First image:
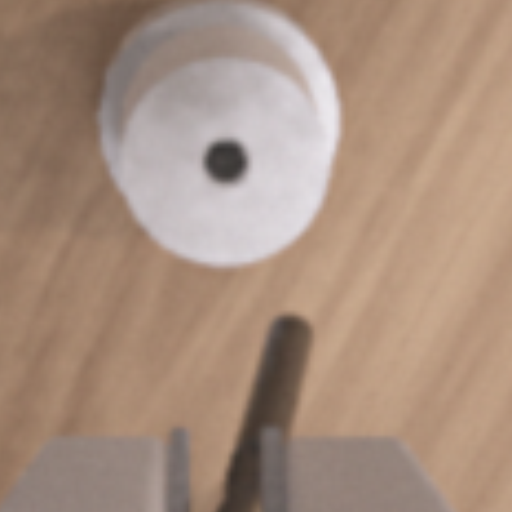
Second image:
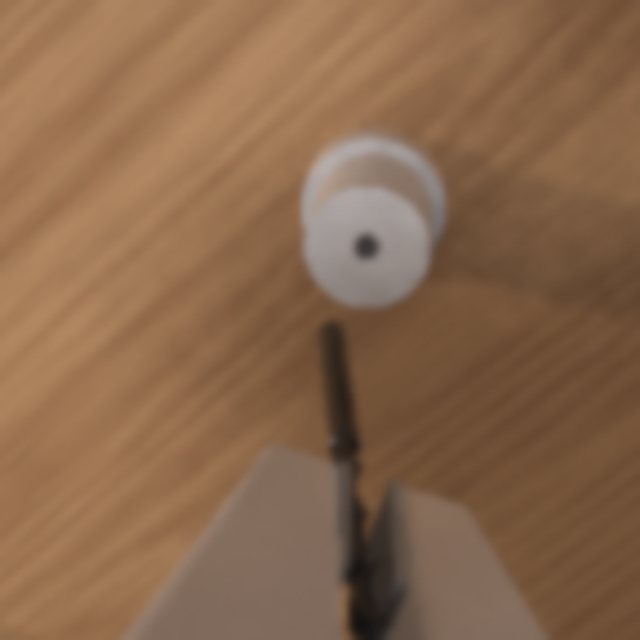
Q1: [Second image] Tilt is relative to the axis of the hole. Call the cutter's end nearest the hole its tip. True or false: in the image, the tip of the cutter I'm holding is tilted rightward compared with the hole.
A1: False
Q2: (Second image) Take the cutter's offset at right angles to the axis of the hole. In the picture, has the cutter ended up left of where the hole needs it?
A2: Yes
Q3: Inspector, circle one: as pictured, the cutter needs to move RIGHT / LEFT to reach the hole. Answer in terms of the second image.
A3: Right
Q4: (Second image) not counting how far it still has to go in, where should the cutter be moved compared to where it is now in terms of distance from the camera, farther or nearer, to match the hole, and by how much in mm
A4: farther, 3.9 mm
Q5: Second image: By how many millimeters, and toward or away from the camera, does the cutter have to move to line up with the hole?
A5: 3.9 mm away from the camera.
